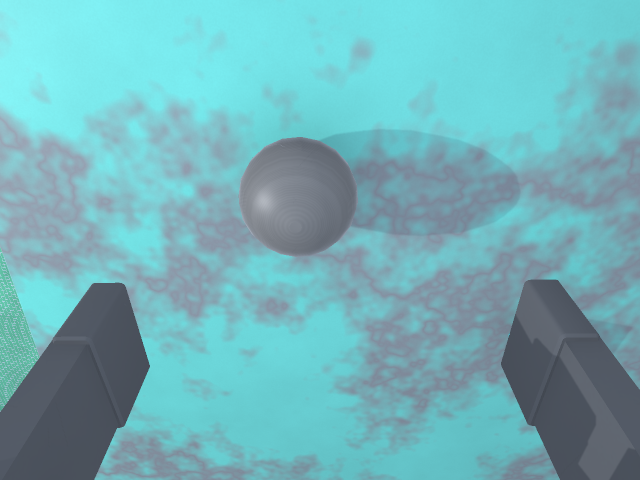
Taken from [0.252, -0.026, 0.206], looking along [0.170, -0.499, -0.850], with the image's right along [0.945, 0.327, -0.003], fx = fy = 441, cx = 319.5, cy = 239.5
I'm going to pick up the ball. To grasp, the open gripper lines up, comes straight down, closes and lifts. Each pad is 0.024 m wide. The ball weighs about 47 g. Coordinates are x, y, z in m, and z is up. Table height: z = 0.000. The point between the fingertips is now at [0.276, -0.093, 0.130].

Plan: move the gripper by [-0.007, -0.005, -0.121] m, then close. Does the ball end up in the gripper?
Yes.

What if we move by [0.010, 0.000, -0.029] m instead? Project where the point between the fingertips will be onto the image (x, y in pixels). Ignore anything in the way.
[357, 265]

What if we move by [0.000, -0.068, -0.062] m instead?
[270, 337]
